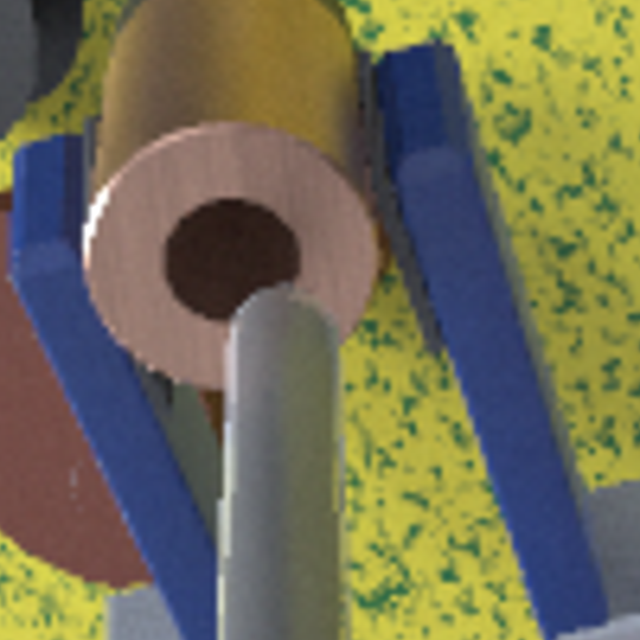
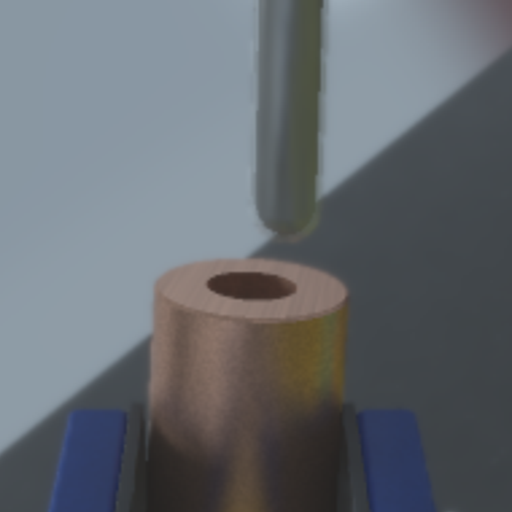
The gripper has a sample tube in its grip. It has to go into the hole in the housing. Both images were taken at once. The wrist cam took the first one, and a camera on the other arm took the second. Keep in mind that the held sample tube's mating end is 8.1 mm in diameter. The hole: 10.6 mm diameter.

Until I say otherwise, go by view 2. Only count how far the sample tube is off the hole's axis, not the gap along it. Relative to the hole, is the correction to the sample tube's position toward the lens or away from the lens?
Away from the lens
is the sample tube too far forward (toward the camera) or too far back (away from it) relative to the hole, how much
too far forward, 2.4 mm
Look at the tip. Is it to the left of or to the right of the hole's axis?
Right
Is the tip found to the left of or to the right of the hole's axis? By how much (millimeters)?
Right, 3.5 mm
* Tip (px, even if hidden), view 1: (284, 315)
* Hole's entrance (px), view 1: (231, 261)
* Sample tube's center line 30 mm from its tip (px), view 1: (284, 539)
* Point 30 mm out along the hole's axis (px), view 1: (230, 456)
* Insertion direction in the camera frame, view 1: [0.02, -0.40, 0.92]
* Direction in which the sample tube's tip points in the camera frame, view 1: [0.03, -0.43, 0.90]
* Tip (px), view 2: (284, 240)
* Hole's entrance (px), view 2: (251, 285)
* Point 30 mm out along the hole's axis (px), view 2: (264, 26)
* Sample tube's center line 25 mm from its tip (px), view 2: (290, 18)
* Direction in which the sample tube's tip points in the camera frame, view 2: [-0.02, 0.98, 0.17]
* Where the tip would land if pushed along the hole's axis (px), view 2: (281, 293)
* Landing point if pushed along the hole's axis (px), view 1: (283, 279)
